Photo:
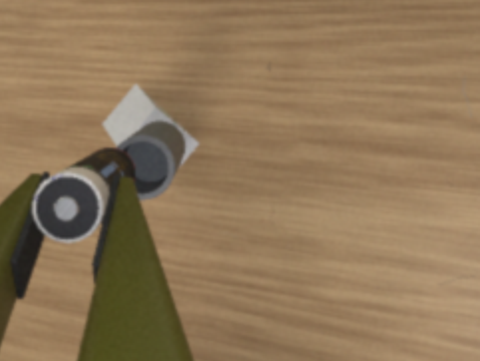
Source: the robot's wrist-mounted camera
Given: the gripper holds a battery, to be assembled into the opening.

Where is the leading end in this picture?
x=109, y=173
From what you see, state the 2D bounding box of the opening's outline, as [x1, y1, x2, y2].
[115, 141, 168, 194]
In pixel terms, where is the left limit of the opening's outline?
x=115, y=167
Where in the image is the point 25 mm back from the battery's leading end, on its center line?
x=91, y=188
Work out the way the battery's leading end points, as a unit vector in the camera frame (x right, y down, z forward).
[-0.01, 0.01, 1.00]
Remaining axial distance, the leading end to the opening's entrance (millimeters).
Unclear from nearly end-on: about 0 to 14 mm. A look from the side would settle it.
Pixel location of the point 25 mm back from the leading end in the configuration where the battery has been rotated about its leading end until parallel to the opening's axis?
x=92, y=189
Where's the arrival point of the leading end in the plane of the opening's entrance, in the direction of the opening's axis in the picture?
x=112, y=170
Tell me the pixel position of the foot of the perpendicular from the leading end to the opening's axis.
x=140, y=170
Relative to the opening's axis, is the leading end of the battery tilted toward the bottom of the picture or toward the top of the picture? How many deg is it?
1 degree down
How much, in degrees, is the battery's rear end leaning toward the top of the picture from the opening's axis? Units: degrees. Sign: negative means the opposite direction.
1
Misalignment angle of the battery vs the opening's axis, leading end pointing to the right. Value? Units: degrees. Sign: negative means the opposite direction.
0
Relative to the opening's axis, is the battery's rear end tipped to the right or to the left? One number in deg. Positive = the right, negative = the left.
0
